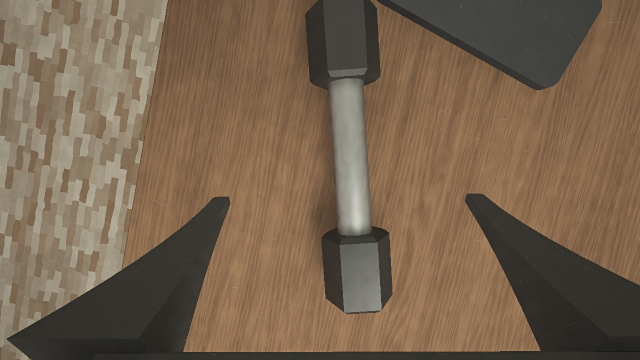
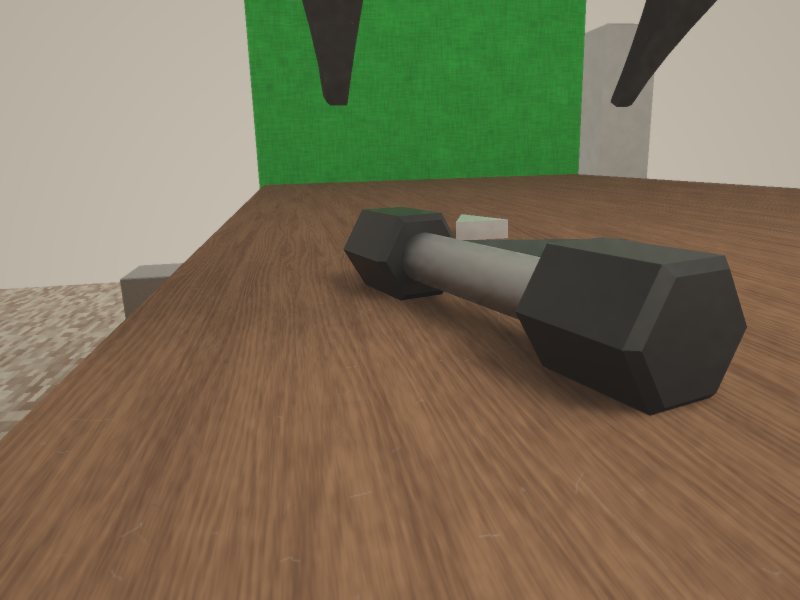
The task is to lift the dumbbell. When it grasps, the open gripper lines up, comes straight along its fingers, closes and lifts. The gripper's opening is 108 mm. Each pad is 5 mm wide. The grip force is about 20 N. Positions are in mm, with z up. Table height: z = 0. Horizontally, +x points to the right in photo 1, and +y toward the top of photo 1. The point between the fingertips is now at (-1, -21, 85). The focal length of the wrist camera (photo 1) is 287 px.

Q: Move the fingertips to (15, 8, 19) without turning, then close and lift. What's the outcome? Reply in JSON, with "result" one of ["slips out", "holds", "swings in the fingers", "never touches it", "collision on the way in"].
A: {"result": "holds"}

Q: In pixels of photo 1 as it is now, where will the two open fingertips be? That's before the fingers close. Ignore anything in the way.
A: (284, 144) and (443, 142)

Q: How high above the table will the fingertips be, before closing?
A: 19 mm
